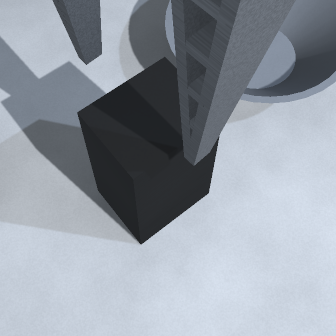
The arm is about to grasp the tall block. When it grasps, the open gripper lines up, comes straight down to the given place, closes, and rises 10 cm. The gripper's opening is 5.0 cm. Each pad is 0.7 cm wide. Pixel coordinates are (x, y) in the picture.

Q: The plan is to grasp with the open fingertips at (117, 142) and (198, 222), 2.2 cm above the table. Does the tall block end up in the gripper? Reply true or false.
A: true
